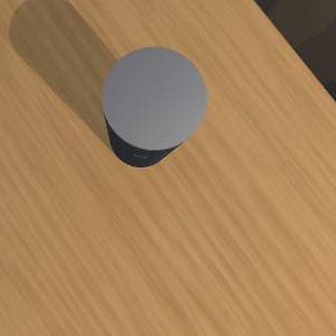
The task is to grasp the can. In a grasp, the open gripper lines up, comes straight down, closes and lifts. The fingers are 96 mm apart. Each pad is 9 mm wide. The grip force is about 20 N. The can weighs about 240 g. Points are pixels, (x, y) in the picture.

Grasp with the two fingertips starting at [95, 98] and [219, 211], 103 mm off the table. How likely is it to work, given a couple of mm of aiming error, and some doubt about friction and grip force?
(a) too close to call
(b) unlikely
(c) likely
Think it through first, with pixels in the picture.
Way in: clear.
The fingers overlap it by 31 mm from their tips.
They only catch its edge, so the first finger pushes it aside.
Answer: b
